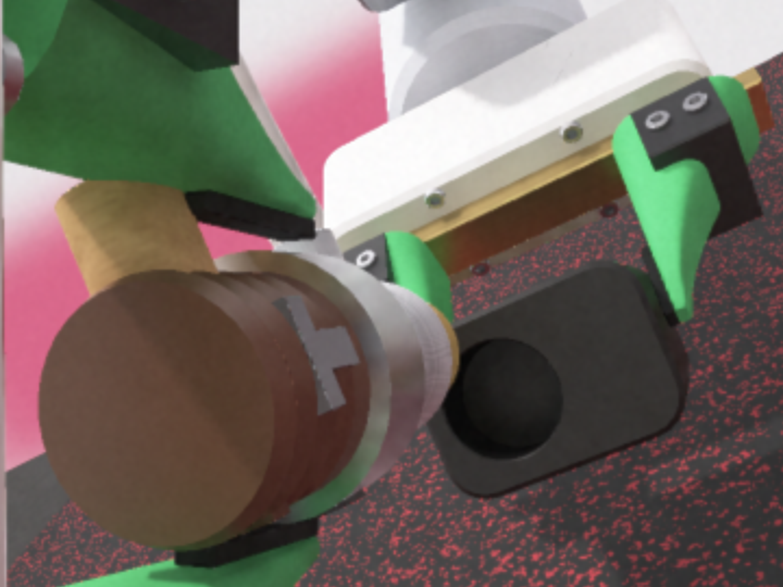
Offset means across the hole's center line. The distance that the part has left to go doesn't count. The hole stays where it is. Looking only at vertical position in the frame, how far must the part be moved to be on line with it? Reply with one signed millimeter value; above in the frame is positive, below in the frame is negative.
-12.4 mm
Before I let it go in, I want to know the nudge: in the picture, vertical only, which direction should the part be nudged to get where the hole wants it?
Down
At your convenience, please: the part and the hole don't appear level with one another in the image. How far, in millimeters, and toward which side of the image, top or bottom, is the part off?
Toward the top, 12.4 mm
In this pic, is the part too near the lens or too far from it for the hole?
Too far
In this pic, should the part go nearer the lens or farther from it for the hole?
Nearer
